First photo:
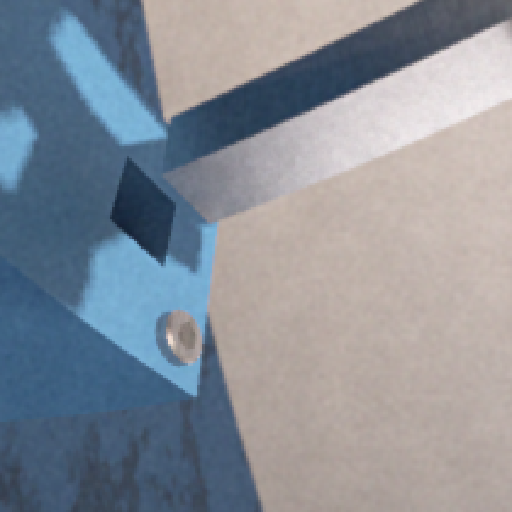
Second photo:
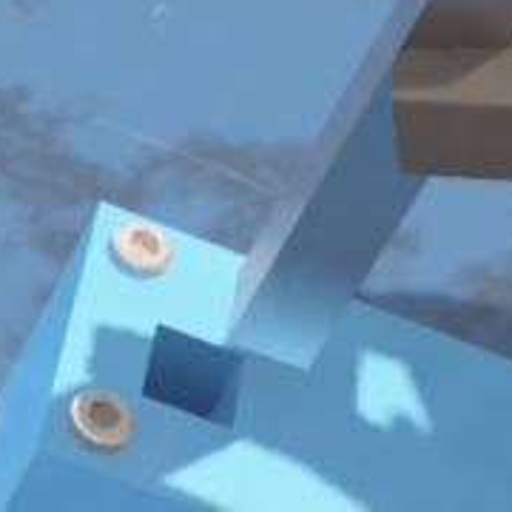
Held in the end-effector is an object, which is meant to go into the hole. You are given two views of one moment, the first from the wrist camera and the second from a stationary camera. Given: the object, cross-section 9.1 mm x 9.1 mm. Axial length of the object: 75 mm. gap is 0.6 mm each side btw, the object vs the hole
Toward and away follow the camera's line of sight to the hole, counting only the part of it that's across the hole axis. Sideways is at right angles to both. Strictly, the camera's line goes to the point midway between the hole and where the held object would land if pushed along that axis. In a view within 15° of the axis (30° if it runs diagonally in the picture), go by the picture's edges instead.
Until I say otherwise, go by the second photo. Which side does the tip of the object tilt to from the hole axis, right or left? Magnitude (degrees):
0 deg
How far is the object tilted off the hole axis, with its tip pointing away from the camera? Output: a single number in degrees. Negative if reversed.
3
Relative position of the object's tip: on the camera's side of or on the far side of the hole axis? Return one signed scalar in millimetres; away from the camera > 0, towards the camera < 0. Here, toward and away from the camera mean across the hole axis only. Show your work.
The second photo: tip at (272, 321), hole at (194, 375)
The first photo: tip at (189, 170), hole at (145, 211)
Let g be the gap along the axis, d the offset away from the second photo's camera, and s the offset to the right in the second photo
s ≈ 4.1 mm
In the second photo it looks 8.8 mm out along the axis: 0.69 g + 0.73 d - 0.01 s = 8.8
In the first photo it looks 6.3 mm out along the axis: 0.82 g - 0.52 d - 0.25 s = 6.3
Solving: g = 10.4 mm, d = 2.3 mm
Answer: 2.3
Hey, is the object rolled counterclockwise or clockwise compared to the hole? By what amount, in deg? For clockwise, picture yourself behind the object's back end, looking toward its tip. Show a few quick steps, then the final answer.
Across its tip, its midline runs from (231, 307) to (312, 335)
Matched to the hole, that would run from (231, 306) to (312, 336)
So it's rolled about 1° counterclockwise
Answer: 1 deg counterclockwise
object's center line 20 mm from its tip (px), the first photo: (351, 100)
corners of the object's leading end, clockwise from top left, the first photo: (170, 117), (214, 166), (210, 223), (161, 174)
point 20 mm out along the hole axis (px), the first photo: (284, 160)
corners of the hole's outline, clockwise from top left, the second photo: (157, 321), (246, 355), (232, 429), (141, 395)
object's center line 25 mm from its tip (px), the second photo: (361, 175)
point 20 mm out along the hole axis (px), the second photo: (264, 256)
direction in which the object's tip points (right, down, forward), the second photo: [-0.35, 0.71, 0.62]
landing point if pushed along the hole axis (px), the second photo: (235, 381)
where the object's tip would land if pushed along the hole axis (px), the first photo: (119, 196)
